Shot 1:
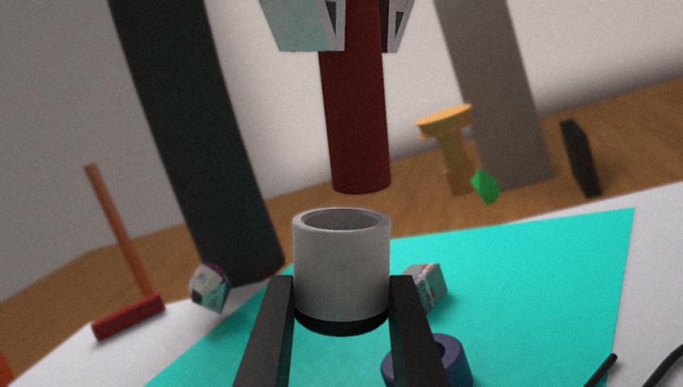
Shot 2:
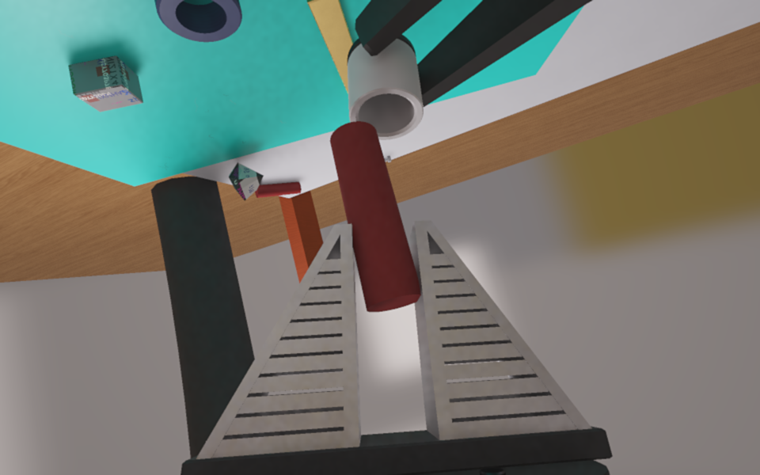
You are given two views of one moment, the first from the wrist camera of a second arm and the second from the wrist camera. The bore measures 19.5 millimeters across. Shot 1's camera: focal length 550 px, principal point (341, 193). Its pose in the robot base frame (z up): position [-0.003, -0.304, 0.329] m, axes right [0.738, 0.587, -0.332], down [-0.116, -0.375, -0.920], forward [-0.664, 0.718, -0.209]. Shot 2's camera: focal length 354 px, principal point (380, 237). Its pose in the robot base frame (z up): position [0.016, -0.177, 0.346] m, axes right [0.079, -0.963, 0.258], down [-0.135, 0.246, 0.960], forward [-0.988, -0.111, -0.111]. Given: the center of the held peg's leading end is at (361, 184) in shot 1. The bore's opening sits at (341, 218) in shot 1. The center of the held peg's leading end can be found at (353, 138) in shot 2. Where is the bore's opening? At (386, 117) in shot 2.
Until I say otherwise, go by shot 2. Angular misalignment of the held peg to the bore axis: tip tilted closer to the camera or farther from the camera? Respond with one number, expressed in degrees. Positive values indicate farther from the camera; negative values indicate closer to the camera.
0
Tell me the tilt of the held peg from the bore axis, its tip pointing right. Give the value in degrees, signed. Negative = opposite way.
-9
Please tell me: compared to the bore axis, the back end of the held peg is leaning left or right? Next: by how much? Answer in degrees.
9° right
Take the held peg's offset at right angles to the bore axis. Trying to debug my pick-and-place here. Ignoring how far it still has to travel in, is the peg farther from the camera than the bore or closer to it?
Farther
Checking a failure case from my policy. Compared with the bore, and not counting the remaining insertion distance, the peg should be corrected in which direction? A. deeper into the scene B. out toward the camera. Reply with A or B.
B
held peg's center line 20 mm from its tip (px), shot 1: (355, 113)
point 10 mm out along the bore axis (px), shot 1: (341, 180)
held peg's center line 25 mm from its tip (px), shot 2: (369, 201)
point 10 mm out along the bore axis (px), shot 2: (388, 140)
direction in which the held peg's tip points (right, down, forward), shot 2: [-0.23, -0.90, 0.37]
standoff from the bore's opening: 7 mm
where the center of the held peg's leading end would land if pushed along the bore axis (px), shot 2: (353, 121)
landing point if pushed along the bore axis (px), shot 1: (361, 208)
